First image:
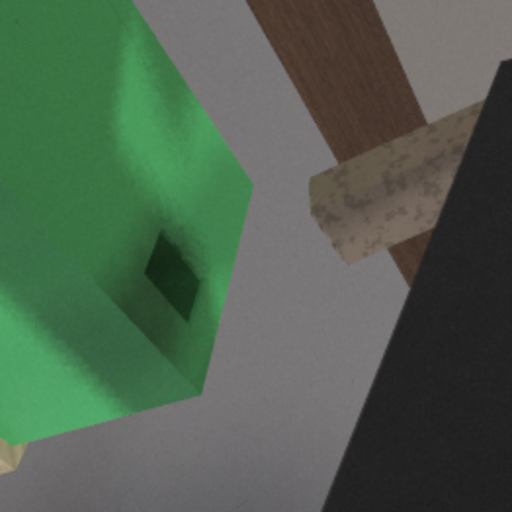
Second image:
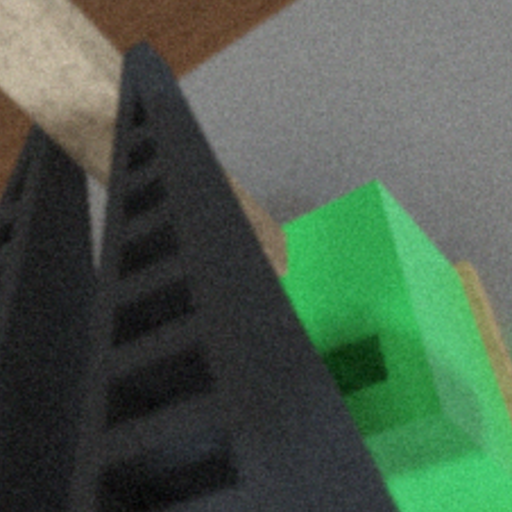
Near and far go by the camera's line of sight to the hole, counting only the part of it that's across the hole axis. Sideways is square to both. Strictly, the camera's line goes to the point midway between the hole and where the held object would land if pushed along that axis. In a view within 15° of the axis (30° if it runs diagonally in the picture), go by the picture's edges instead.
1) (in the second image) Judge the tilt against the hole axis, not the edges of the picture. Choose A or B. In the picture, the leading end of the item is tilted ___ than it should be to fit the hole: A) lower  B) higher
A

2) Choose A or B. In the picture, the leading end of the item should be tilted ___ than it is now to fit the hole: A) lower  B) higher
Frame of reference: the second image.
B

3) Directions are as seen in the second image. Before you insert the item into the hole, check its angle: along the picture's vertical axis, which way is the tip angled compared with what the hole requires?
Down

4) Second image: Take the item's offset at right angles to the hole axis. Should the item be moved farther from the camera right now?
No

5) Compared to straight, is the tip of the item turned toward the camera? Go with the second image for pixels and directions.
Yes

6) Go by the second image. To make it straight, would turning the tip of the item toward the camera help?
No

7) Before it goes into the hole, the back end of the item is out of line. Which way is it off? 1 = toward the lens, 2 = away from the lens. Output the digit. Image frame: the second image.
2

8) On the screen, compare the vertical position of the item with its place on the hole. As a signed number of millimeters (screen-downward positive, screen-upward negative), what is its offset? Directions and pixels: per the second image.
-1 mm

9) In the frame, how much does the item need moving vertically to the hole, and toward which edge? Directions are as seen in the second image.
1 mm, toward the bottom edge
